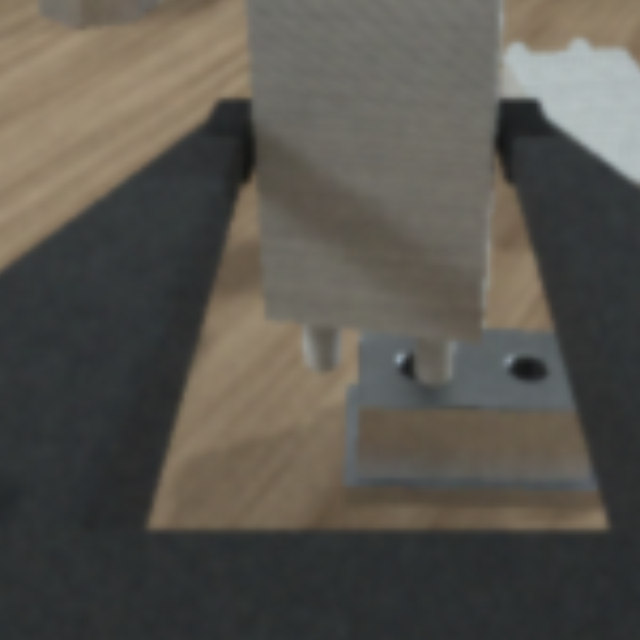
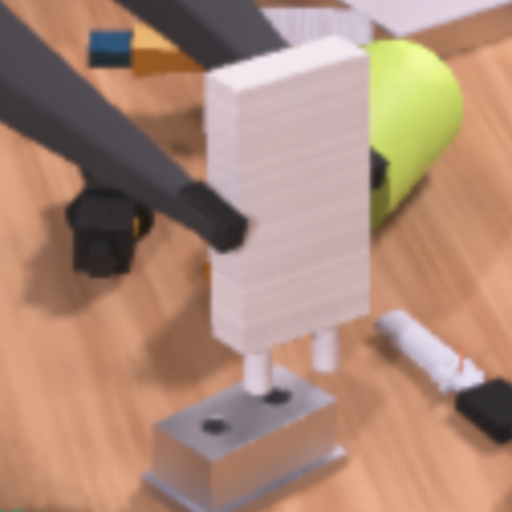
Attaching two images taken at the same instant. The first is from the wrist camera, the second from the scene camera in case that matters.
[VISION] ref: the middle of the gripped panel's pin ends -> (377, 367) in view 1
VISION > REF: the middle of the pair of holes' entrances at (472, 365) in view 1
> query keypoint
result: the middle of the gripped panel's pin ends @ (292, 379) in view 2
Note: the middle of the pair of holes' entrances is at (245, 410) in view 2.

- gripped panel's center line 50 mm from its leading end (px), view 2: (288, 172)
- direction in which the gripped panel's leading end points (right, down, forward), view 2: [0.08, 0.87, 0.49]
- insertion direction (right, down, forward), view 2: [0.04, 0.82, 0.57]
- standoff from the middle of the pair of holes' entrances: 0.8 mm
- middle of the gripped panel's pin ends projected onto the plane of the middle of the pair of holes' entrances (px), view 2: (292, 382)
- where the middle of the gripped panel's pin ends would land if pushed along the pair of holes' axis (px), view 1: (377, 371)
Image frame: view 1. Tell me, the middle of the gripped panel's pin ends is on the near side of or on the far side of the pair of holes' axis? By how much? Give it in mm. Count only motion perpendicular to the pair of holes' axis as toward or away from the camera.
near side, 2.8 mm
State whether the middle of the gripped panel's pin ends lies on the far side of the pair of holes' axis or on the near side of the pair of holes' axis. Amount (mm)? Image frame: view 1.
near side, 2.8 mm
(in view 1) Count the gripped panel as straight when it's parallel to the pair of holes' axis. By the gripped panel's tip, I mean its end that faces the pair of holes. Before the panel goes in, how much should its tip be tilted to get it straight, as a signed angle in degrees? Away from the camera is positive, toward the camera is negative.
-5.8°
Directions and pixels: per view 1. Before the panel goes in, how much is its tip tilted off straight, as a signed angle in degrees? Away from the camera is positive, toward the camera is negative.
+5.8°
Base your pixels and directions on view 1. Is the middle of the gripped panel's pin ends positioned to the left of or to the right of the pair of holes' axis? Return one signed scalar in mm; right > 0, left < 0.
-15.1
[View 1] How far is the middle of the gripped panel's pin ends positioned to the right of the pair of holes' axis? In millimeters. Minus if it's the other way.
-15.1
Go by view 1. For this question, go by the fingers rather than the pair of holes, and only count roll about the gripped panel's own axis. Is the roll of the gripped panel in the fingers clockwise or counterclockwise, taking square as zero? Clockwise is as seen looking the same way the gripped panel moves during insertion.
clockwise
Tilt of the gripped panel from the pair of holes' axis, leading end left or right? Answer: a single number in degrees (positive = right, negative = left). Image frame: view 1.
1.0
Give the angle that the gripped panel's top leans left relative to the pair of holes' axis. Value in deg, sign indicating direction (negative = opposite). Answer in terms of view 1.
1.0
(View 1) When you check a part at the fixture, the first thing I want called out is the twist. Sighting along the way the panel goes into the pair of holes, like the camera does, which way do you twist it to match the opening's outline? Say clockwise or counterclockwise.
counterclockwise
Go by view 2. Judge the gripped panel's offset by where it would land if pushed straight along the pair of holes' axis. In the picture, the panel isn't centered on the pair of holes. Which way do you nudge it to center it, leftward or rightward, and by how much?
Leftward, 9.8 mm
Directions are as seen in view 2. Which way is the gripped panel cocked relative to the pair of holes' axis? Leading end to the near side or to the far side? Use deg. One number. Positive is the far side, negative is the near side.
-5.1
